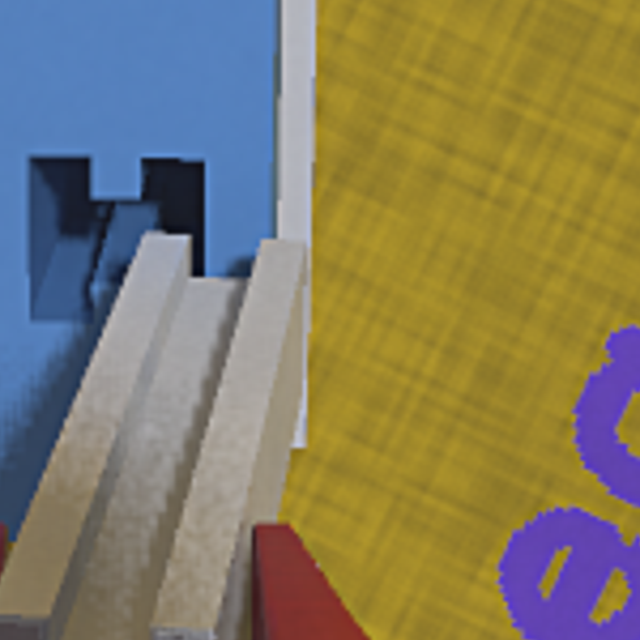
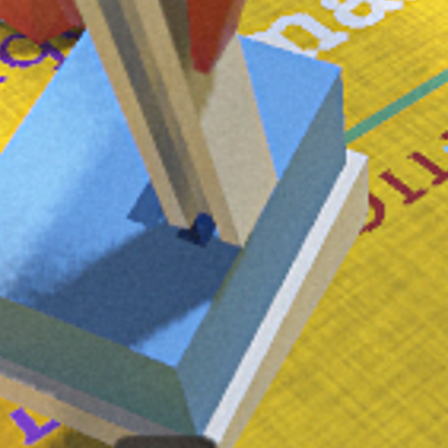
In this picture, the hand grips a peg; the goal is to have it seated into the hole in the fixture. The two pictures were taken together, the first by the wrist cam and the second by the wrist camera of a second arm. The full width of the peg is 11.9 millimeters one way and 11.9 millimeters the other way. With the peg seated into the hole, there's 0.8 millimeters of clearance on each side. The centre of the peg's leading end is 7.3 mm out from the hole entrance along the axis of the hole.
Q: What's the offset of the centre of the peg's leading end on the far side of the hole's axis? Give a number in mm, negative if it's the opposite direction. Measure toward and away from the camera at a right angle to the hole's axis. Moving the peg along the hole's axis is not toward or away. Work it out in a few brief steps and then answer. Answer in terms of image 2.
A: Image 2: leading end at (223, 203), hole at (185, 198)
Image 1: leading end at (225, 310), hole at (116, 241)
Let g be the gap along the axis, d the offset away from image 2's camera, and s the offset to the right in image 2
s ≈ 5.4 mm
In image 2 it looks -2.0 mm out along the axis: 0.57 g + 0.82 d - 0.02 s = -2.0
In image 1 it looks 2.7 mm out along the axis: 0.34 g - 0.58 d - 0.74 s = 2.7
Solving: g = 7.2 mm, d = -7.3 mm
Answer: -7.3
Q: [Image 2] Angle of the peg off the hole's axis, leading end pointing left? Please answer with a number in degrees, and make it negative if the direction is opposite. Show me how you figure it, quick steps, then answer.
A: Leading end at (223, 203)
30 mm back along its center line: (178, 71)
If it were straight, that would be at (197, 70)
The difference has a component of 18.5 px left
At about 8.09 px/mm, that's 18.5 / 8.09 = 2.3 mm
Its back end leans asin(2.3 / 30) = 4° that way, so its leading end points right
Answer: -4
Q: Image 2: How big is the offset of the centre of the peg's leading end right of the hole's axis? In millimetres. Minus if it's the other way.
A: 5.4
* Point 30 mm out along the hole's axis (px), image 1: (73, 394)
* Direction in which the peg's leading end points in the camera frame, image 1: [0.15, -0.34, 0.93]
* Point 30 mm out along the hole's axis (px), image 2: (154, 72)
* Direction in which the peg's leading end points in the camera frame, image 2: [0.18, 0.52, 0.84]
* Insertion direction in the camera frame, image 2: [0.10, 0.53, 0.84]
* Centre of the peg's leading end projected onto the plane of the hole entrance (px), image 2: (229, 229)
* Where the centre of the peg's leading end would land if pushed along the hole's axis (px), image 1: (229, 276)
